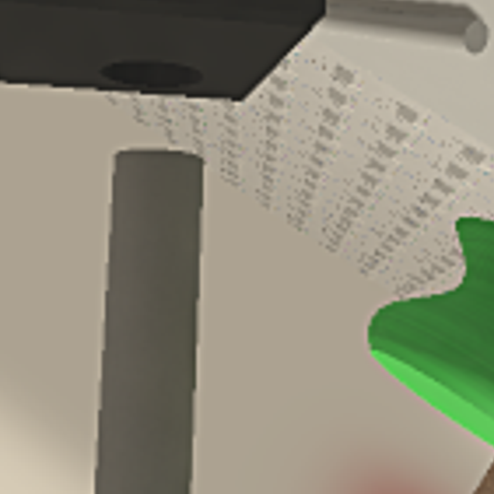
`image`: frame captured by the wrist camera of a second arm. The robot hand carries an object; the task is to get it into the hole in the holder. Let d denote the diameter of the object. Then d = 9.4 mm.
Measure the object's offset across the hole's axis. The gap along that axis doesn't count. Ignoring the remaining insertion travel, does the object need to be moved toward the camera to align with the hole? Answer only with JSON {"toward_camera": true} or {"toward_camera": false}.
{"toward_camera": true}

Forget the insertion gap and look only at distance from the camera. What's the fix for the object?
Move it toward the camera.

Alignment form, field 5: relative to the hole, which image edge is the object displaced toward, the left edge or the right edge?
Right edge

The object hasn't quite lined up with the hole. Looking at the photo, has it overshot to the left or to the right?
It has overshot to the right.
